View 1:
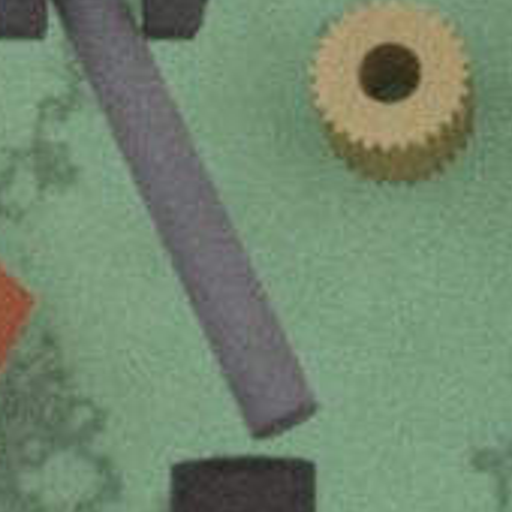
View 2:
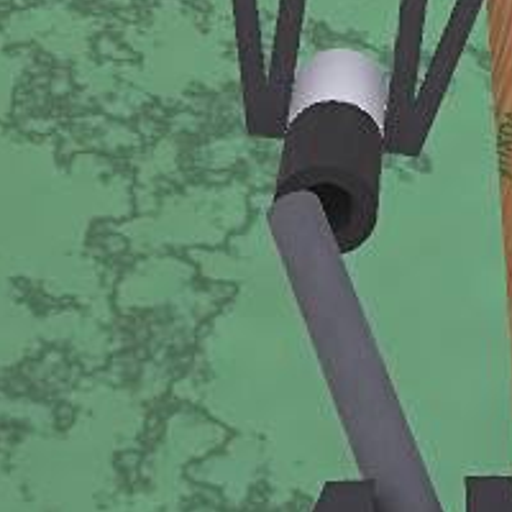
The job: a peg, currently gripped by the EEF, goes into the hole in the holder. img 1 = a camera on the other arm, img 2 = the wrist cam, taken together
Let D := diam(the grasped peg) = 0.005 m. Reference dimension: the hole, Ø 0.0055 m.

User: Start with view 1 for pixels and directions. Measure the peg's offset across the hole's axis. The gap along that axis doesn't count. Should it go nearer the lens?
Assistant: No

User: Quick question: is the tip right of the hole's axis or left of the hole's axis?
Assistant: Right

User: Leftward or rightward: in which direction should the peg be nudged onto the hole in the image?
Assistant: Leftward

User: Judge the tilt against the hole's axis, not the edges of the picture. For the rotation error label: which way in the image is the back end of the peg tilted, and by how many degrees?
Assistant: Left, 24°

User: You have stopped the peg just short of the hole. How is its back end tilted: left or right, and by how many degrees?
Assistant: Left, 24°

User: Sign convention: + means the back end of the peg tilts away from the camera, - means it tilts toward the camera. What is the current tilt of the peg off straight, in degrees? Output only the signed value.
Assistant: +21

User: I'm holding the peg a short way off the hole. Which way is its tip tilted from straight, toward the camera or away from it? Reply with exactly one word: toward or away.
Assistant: toward
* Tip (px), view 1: (286, 422)
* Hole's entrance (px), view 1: (242, 464)
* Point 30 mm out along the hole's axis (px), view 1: (237, 17)
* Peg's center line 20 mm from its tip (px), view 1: (166, 165)
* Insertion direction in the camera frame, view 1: [0.02, 0.99, -0.10]
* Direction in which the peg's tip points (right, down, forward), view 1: [0.42, 0.81, -0.41]
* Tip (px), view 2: (292, 209)
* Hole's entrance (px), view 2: (325, 211)
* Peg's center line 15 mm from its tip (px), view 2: (345, 347)
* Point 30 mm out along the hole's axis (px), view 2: (298, 422)
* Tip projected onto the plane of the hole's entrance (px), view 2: (295, 192)
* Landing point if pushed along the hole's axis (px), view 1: (286, 467)

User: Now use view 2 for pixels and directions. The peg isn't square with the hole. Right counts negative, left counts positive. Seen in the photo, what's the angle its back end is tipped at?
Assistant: -24°

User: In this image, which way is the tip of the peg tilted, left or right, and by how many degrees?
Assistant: Left, 24 degrees

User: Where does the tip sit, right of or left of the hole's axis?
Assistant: Left
